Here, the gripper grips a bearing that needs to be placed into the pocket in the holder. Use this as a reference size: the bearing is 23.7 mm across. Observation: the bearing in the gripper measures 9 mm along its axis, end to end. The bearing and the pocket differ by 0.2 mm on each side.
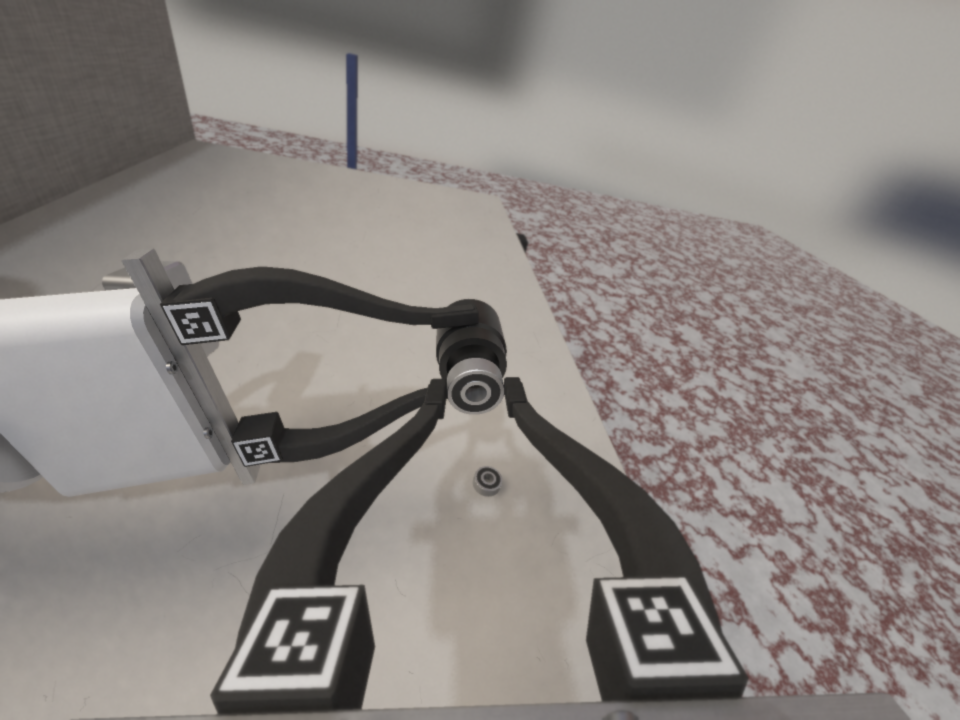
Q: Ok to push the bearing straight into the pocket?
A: Yes. It's lined up and straight, so push it straight in.
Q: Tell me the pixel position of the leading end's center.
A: (474, 380)
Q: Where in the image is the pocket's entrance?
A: (473, 367)
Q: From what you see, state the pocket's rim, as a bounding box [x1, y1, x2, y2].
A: [446, 344, 499, 388]
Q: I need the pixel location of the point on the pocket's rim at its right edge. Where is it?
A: (499, 364)
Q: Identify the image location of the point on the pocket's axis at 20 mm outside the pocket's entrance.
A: (476, 395)
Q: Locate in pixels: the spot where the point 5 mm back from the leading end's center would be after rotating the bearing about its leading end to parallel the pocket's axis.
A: (475, 388)
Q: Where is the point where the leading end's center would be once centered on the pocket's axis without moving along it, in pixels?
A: (474, 381)
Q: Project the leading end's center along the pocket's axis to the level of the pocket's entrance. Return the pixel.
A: (473, 366)
